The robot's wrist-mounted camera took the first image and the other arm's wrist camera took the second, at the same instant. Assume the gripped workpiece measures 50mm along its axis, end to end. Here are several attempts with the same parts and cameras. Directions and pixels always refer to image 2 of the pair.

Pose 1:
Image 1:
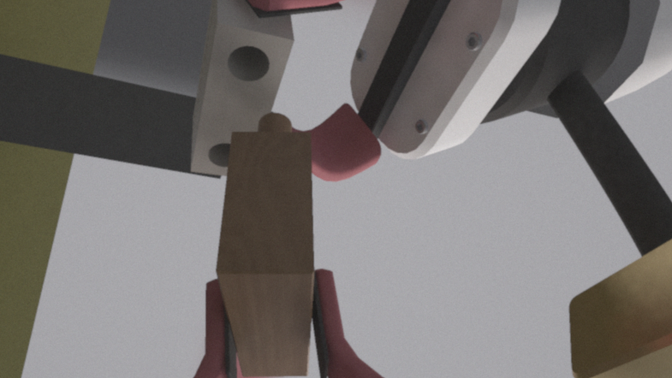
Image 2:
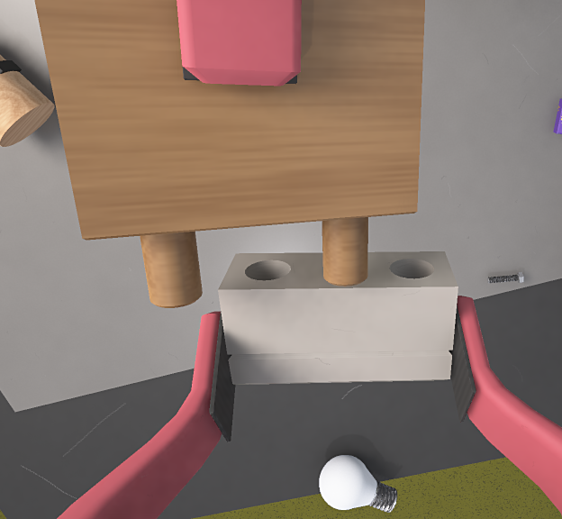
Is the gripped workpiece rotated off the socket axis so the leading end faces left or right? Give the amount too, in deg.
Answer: Left, 1 deg

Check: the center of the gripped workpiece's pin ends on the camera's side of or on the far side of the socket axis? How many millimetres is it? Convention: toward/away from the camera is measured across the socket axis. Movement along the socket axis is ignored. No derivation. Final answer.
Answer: Camera's side, 12.2 mm

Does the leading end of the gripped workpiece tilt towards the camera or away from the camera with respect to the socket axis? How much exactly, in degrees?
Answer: Towards, 5 deg

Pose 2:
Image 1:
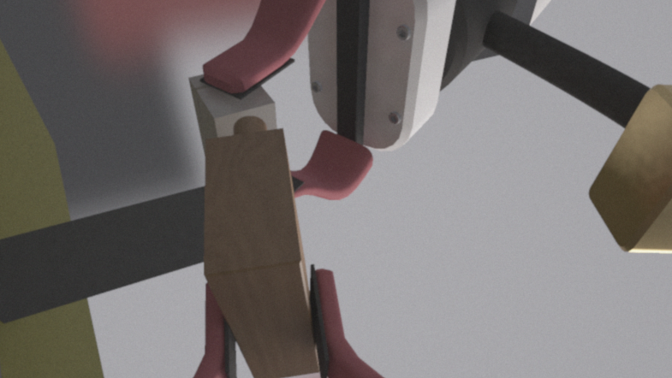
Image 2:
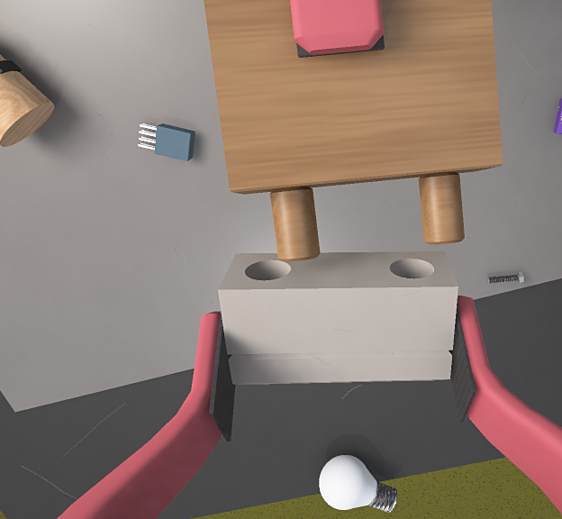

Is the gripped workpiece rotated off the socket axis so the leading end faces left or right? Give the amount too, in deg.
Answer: Right, 6 deg

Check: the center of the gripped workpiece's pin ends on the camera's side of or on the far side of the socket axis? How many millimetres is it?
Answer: Camera's side, 0.7 mm

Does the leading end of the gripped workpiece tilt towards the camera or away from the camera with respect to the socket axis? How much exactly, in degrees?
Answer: Towards, 19 deg

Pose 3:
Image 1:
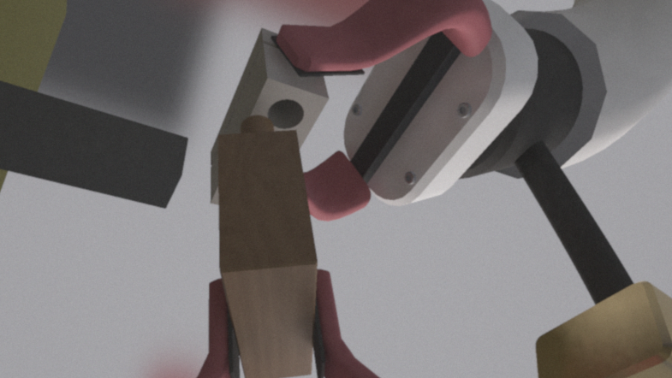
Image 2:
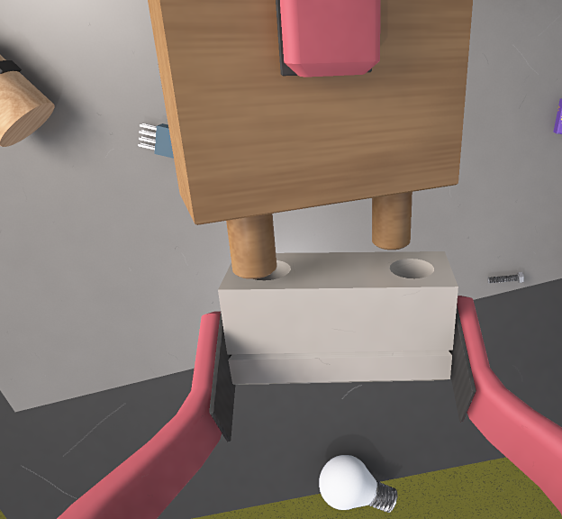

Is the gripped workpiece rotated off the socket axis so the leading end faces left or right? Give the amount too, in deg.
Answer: 0 deg

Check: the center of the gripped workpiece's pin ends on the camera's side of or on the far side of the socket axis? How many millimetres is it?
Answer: Far side, 0.4 mm

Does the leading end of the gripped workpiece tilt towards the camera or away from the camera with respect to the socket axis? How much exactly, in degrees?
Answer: 0 deg

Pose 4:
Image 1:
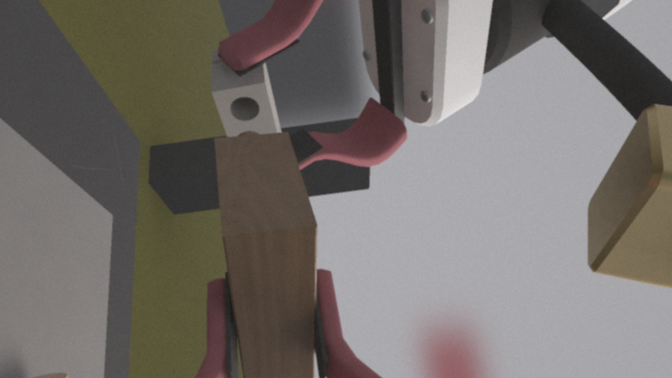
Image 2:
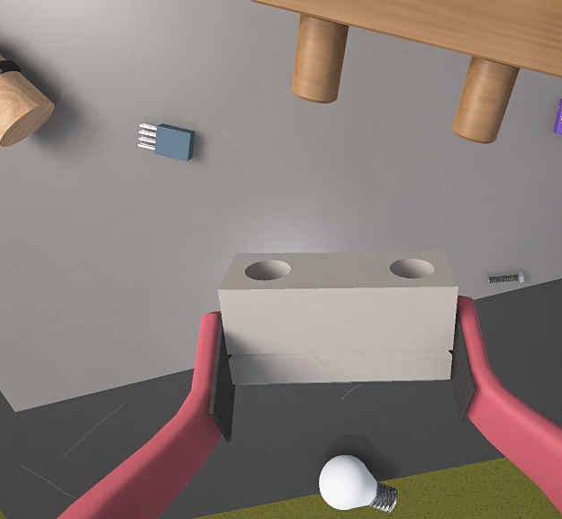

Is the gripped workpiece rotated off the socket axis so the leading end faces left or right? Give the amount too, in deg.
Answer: Left, 11 deg

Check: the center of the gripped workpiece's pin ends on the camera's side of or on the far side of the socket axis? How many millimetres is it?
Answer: Far side, 0.1 mm

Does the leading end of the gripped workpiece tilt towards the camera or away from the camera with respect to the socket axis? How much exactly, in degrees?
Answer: Away, 5 deg

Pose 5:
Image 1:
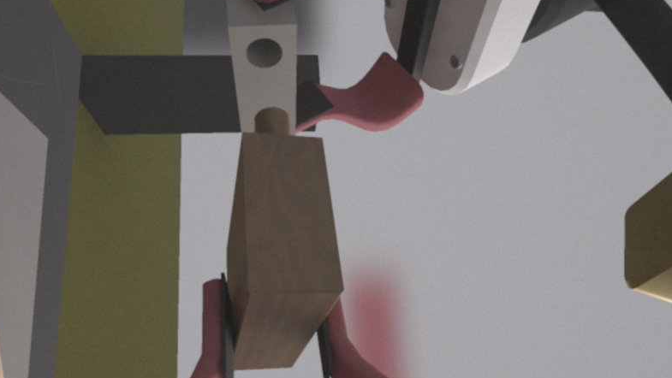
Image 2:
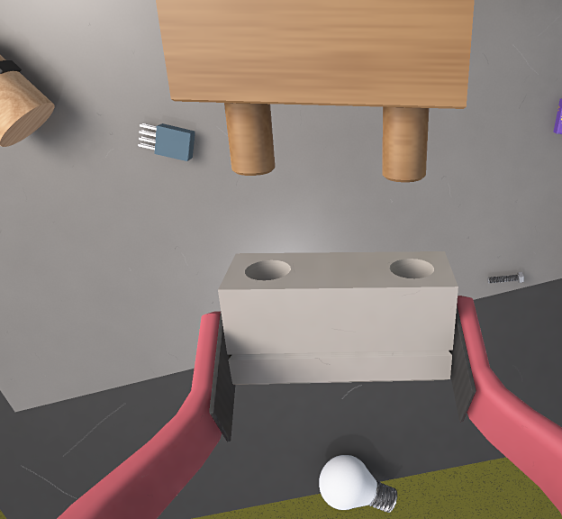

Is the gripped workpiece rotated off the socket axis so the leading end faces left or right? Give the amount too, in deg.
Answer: 0 deg

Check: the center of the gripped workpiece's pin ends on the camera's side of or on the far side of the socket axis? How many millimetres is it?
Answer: Far side, 2.4 mm

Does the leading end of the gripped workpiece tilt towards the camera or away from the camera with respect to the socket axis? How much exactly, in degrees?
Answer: Towards, 1 deg

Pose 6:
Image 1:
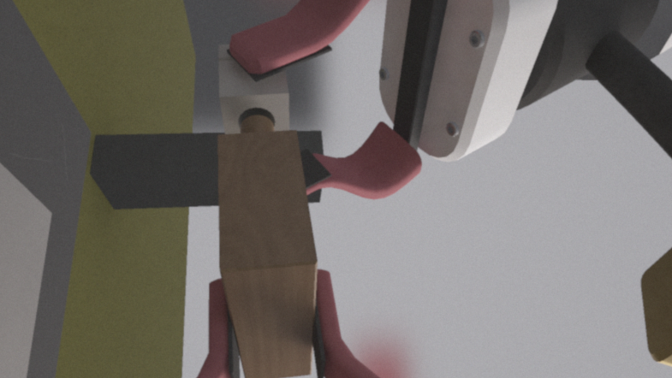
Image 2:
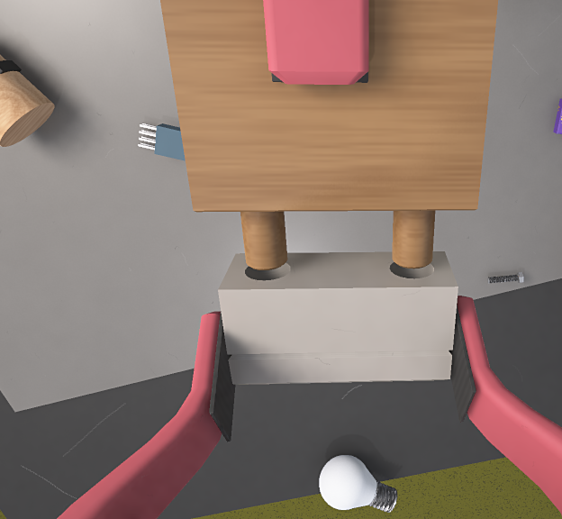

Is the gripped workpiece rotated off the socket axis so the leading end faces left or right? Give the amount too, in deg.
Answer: 0 deg

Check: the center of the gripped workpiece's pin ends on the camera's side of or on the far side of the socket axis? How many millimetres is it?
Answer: 0.0 mm

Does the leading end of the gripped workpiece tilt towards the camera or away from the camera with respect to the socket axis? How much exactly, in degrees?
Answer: 0 deg
